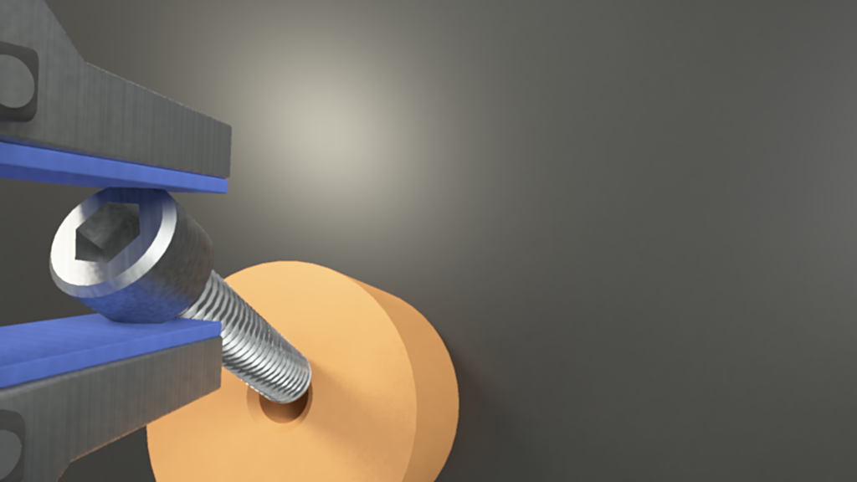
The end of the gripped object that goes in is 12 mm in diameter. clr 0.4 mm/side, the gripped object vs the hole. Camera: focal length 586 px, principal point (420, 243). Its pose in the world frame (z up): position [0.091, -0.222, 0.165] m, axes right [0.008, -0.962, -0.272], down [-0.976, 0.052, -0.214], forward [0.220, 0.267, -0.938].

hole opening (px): (279, 395)
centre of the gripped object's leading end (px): (287, 378)
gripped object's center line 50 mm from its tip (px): (159, 274)
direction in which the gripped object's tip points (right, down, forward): [0.20, 0.51, 0.84]
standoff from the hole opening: 1.9 mm
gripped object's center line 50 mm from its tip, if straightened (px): (119, 378)
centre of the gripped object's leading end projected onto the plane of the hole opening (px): (291, 378)

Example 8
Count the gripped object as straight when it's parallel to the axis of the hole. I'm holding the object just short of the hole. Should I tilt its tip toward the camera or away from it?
Toward the camera.

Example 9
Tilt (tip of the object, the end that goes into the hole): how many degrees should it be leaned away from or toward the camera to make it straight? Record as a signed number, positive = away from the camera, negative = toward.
-4°

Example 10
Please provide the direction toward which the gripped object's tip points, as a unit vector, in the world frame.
[-0.31, 0.06, -0.95]

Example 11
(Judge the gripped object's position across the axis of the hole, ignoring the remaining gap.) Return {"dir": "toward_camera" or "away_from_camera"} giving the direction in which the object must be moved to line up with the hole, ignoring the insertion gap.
{"dir": "away_from_camera"}

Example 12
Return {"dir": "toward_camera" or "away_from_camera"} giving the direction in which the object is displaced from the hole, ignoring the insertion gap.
{"dir": "toward_camera"}

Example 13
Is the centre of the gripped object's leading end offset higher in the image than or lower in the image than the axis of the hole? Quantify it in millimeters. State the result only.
higher, 3.7 mm

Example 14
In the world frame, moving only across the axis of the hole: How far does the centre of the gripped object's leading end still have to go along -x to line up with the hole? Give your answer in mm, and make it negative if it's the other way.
3.8

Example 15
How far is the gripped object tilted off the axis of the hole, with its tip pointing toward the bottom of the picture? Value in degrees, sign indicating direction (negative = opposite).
18

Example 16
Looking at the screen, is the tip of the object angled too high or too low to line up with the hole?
Too low

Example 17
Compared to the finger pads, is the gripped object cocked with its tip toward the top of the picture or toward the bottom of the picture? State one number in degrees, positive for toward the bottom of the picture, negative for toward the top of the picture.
31

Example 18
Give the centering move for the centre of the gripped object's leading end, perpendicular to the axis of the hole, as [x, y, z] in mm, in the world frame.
[-3.8, 2.9, 0.0]
